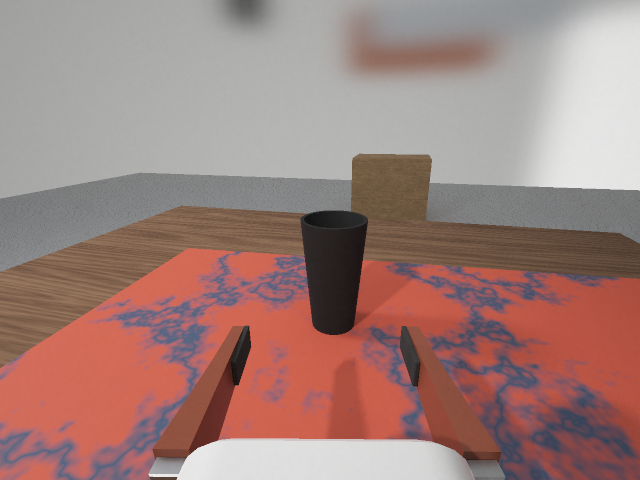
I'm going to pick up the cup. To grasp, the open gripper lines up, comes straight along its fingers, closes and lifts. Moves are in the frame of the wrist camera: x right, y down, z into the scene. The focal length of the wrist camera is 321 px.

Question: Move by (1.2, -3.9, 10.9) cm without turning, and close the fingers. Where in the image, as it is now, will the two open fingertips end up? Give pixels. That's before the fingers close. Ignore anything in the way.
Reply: (291, 253) and (382, 253)

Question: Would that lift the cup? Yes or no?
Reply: No

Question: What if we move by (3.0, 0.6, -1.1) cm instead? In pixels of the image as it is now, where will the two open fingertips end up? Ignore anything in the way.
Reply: (306, 355) and (467, 356)

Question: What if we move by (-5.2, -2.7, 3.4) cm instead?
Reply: (179, 277) and (303, 277)
